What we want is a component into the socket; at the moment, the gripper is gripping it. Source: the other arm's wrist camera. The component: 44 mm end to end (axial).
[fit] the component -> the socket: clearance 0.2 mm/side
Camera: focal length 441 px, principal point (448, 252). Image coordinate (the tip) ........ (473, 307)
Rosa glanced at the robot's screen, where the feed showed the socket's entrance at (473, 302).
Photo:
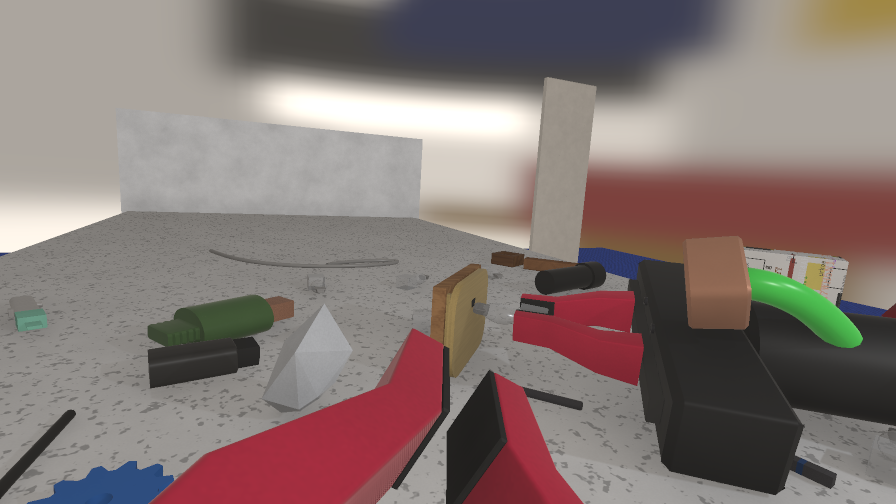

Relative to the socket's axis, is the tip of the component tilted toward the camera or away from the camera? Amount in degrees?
Toward, 3 deg

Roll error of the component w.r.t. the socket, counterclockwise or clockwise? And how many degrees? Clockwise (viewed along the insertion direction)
Can't tell exactly from this view: somewhere between 16 deg clockwise and 16 deg counterclockwise. A closer look or another angle would help.

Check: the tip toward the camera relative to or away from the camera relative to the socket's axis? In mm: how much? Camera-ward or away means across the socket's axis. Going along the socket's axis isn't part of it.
Can't tell exactly from this view: probably between 5.0 mm toward and 7.0 mm away. I'd look again from closer, or from another side.
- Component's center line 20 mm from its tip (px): (506, 314)
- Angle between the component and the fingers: 5 deg
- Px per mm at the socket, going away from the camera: 0.4

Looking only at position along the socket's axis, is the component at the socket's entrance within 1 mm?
Yes
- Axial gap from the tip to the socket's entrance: 0.3 mm
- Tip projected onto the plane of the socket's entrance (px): (473, 307)
